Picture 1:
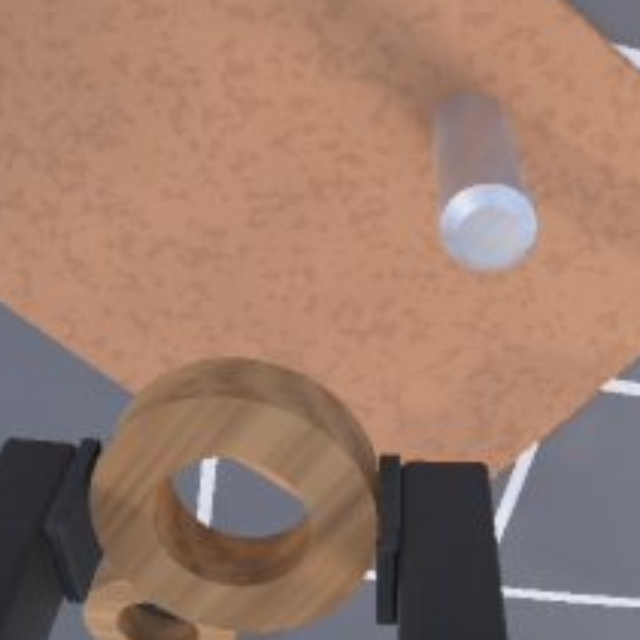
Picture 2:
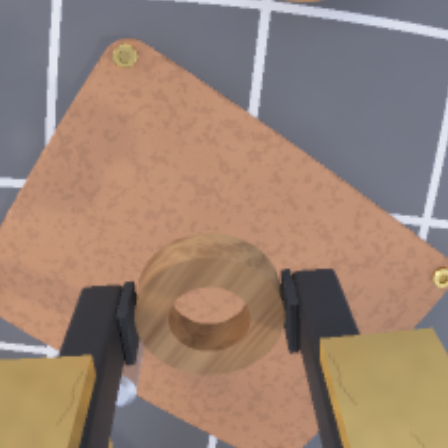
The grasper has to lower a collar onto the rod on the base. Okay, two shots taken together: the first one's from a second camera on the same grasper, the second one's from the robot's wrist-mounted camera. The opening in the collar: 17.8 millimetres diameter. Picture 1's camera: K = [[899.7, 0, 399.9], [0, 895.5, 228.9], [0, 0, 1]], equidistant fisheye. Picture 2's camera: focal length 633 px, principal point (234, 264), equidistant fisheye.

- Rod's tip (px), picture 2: (115, 394)
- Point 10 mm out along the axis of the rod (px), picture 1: (498, 283)
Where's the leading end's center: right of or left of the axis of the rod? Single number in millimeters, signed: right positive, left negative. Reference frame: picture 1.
-25.5
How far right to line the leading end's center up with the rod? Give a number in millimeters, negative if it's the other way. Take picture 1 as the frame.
25.5
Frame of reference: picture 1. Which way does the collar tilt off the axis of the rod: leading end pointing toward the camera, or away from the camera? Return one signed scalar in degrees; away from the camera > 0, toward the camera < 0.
10
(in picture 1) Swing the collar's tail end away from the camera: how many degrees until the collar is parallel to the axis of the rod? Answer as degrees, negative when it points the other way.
10
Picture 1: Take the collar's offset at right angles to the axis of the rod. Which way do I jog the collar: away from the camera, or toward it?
toward
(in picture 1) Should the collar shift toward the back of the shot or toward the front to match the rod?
Toward the front
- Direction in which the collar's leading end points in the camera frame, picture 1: [-0.01, -0.29, 0.96]
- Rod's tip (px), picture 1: (489, 235)
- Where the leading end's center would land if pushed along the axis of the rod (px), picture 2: (209, 282)
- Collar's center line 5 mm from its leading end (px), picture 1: (237, 501)
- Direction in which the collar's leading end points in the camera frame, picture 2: [-0.04, -0.56, 0.83]
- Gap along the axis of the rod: 5.7 mm
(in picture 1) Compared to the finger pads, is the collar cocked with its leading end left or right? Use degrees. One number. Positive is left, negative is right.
1
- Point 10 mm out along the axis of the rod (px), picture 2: (110, 417)
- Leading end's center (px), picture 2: (209, 293)
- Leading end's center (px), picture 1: (243, 478)
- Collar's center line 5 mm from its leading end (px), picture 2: (209, 306)
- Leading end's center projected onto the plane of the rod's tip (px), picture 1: (249, 447)
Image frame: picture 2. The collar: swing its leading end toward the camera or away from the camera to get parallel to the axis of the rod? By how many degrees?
Away, 10°
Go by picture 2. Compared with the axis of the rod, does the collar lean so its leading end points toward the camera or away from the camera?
Toward
